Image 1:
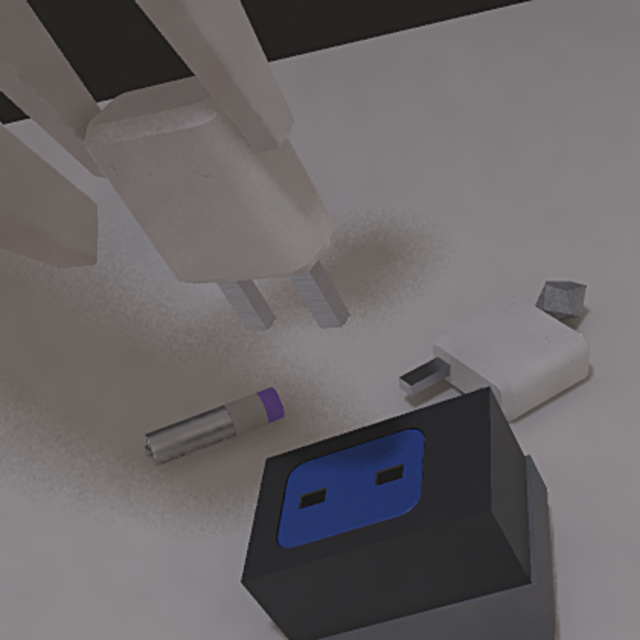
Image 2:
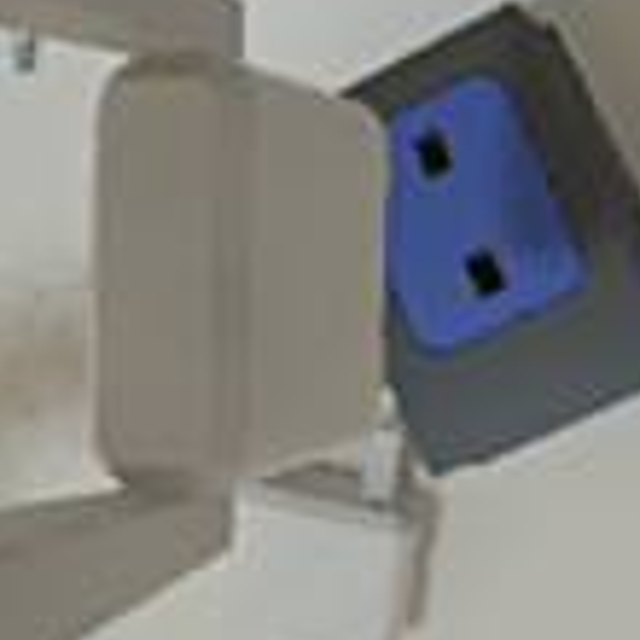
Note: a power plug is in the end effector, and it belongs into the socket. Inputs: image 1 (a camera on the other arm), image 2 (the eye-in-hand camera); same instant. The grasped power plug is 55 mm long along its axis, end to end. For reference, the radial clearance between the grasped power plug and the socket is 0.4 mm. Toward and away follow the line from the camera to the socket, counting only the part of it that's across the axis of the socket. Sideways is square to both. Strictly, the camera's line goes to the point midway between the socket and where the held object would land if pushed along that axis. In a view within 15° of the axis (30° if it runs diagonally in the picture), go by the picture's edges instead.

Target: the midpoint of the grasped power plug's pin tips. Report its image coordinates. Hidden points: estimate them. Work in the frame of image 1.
[298, 324]
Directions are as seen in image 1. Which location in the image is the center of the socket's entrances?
[350, 486]
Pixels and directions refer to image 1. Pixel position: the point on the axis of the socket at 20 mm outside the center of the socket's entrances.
[313, 430]
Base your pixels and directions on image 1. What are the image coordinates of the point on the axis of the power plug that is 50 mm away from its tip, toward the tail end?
[173, 122]
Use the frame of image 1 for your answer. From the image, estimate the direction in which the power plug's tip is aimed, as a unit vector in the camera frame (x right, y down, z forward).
[0.40, 0.64, 0.66]
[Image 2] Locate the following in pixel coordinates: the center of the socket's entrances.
[458, 212]
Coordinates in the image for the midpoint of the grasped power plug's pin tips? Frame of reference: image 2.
[375, 277]
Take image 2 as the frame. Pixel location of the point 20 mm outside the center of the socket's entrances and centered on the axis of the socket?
[418, 205]
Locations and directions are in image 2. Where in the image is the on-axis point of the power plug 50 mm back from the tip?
[180, 273]
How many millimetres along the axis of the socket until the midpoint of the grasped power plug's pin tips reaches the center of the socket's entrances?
48.9 mm
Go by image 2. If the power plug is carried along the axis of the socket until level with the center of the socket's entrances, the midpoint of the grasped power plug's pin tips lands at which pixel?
[484, 279]
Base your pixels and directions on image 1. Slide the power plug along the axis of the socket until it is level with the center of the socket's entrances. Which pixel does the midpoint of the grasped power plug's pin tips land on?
[392, 475]
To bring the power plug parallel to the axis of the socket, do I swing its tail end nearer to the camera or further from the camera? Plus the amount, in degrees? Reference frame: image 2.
0.0°
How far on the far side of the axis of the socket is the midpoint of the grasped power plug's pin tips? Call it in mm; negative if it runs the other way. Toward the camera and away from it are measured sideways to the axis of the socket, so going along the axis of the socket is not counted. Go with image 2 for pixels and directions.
-5.6
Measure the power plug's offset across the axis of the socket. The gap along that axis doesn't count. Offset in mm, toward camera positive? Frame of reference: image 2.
5.6 mm
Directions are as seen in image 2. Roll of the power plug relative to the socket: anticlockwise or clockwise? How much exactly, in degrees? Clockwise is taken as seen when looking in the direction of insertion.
clockwise, 26.2°
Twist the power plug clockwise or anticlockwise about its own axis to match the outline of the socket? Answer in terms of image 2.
anticlockwise
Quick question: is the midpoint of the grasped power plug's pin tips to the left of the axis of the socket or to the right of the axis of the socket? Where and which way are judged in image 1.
right
